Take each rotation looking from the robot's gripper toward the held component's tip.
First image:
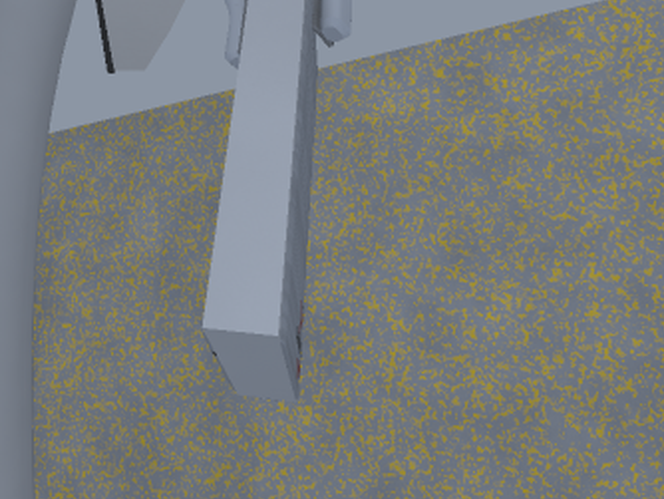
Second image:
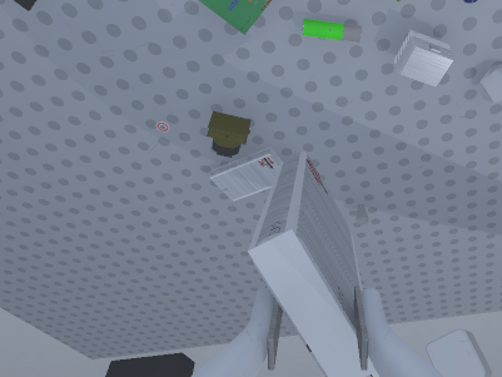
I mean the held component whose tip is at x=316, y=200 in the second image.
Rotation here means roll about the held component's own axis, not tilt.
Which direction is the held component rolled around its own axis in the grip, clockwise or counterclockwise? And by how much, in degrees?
29° counterclockwise
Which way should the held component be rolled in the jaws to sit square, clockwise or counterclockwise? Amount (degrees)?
29° clockwise
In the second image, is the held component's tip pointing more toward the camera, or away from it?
Away
